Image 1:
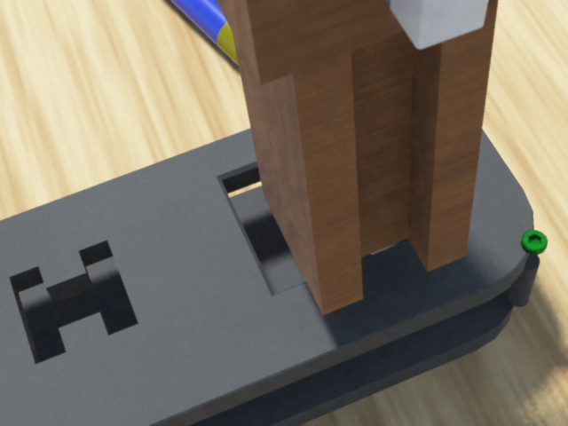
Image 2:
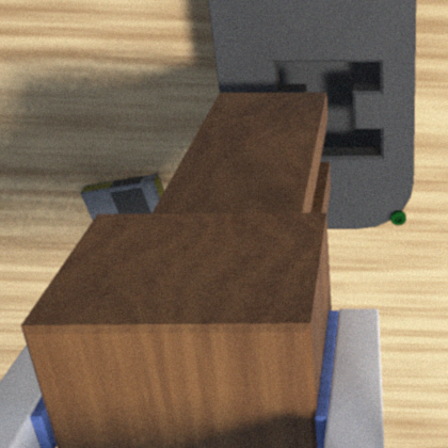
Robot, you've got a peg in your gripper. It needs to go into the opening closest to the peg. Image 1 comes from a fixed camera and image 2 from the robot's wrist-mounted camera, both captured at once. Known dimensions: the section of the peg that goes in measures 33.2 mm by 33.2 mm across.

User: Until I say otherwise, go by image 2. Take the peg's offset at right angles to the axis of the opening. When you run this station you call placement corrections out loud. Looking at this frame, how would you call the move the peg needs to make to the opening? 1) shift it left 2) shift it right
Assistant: 2
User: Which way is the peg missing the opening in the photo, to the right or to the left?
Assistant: It's missing it to the left.
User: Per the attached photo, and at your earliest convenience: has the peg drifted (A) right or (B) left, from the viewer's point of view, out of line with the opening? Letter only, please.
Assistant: B
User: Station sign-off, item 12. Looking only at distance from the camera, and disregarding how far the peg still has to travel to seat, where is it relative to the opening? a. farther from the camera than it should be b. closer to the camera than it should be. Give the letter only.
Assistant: a
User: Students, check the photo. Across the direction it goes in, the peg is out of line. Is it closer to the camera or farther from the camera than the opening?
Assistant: Farther
